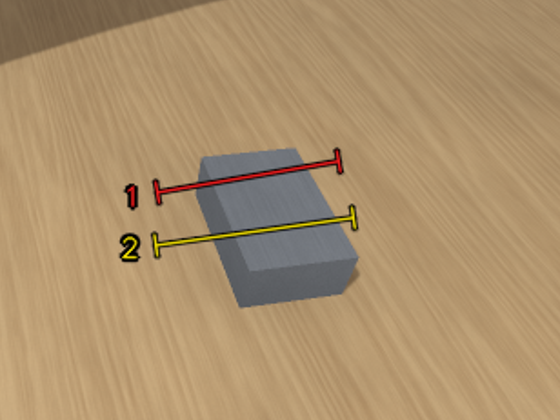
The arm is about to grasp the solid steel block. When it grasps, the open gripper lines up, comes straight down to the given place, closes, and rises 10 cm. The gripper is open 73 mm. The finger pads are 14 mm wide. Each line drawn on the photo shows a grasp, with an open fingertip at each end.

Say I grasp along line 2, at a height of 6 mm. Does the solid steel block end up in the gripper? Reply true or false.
true
